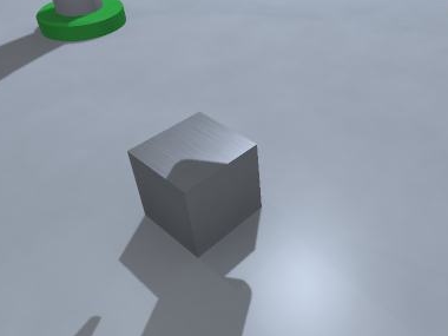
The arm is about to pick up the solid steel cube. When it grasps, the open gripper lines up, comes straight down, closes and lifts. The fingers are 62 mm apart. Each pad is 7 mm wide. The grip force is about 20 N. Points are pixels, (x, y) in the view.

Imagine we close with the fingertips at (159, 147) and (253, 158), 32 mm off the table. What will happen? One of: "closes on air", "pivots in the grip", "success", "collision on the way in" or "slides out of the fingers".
slides out of the fingers
